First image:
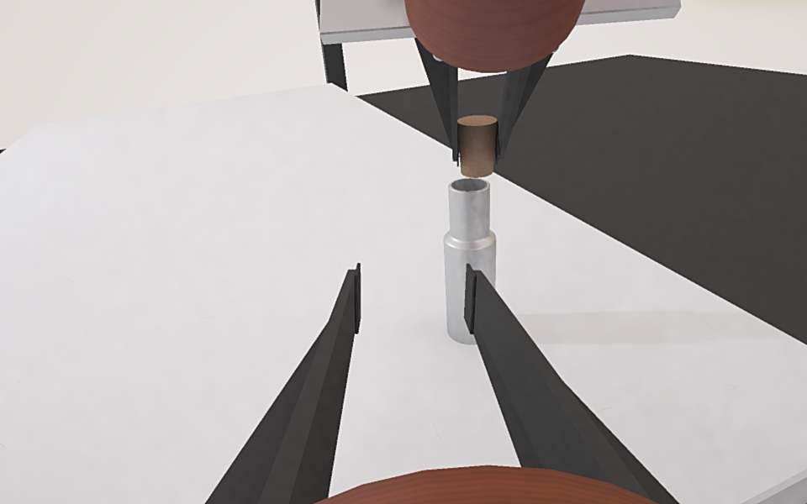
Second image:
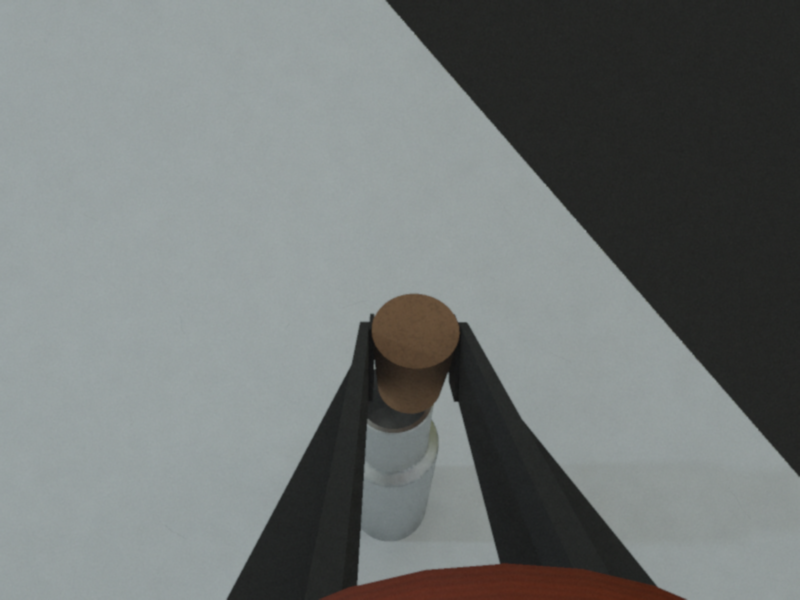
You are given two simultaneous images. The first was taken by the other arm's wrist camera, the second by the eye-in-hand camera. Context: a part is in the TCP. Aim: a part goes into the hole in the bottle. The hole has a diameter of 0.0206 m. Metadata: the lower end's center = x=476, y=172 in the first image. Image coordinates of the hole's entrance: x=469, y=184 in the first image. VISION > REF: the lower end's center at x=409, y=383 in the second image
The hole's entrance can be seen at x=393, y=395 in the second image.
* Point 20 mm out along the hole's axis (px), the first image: x=468, y=150
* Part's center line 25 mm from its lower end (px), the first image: x=477, y=128
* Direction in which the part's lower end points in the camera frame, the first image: [0.07, 0.87, 0.49]
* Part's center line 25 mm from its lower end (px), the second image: x=414, y=338
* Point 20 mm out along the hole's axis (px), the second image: x=394, y=361
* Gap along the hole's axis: 7.2 mm
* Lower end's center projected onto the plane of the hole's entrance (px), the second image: x=408, y=395
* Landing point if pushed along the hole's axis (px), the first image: x=476, y=184
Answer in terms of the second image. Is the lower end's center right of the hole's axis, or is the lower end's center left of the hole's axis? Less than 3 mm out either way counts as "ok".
Right
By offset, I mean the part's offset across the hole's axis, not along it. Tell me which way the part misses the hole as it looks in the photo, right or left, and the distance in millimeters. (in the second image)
Right, 4.4 millimeters
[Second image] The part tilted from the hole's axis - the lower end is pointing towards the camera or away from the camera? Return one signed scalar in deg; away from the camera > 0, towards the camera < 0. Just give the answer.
1
